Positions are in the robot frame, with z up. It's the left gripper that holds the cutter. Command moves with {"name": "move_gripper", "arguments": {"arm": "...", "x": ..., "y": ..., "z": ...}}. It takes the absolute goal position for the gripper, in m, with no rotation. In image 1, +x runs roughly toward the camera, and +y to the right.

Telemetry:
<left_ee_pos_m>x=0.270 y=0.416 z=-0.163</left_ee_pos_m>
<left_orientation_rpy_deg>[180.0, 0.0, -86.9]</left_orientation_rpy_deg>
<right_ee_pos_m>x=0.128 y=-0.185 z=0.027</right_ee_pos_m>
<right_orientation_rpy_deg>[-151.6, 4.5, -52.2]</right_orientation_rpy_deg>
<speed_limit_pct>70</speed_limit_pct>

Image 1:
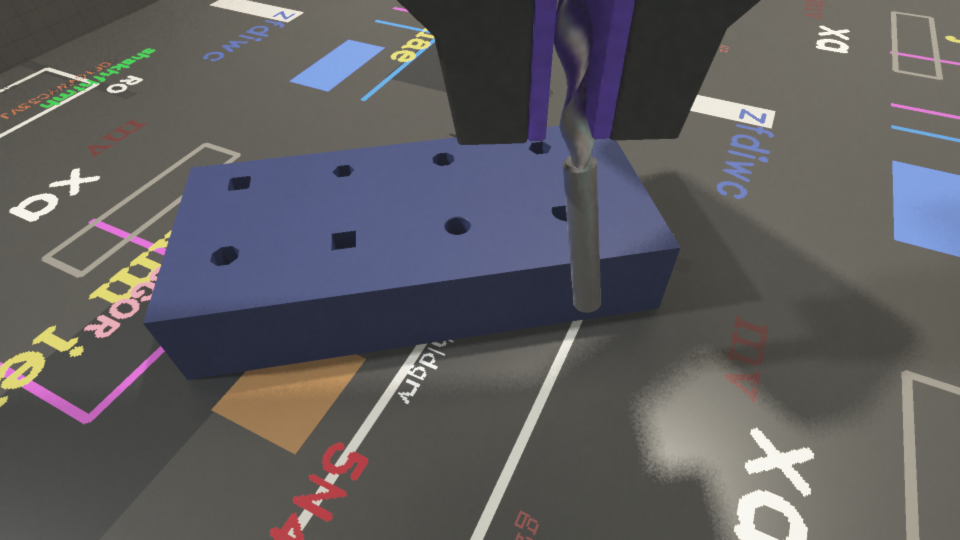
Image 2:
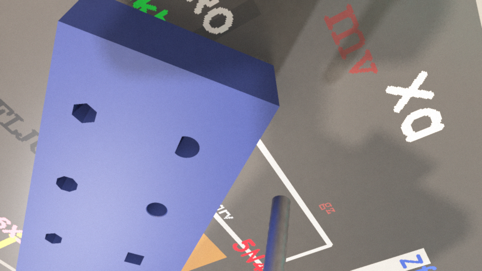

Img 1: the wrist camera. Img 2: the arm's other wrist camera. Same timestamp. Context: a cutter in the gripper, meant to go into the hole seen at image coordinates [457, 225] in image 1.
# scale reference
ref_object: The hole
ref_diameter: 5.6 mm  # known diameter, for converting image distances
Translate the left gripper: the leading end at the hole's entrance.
{"name": "move_gripper", "arguments": {"arm": "left", "x": 0.246, "y": 0.391, "z": -0.166}}

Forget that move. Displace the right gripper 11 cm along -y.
{"name": "move_gripper", "arguments": {"arm": "right", "x": 0.128, "y": -0.295, "z": 0.027}}
